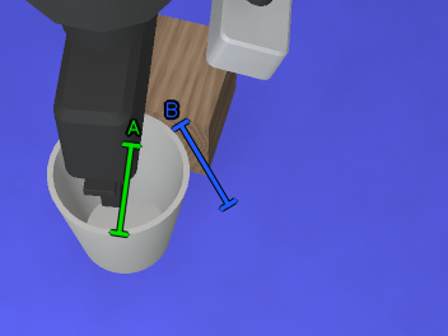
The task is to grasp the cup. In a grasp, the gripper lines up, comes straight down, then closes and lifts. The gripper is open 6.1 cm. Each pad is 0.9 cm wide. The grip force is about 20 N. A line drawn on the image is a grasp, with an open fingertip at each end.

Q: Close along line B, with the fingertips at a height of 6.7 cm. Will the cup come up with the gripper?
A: No.
